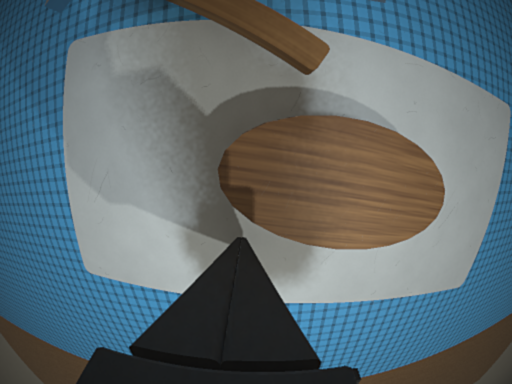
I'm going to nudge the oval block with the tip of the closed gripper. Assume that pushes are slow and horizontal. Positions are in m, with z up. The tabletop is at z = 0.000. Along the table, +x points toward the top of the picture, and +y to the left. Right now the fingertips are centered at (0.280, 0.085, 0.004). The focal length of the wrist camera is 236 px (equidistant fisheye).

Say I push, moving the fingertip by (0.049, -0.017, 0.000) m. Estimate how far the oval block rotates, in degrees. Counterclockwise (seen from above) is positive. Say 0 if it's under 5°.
-20

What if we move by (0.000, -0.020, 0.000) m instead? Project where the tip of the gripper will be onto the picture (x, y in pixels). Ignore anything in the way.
(268, 244)
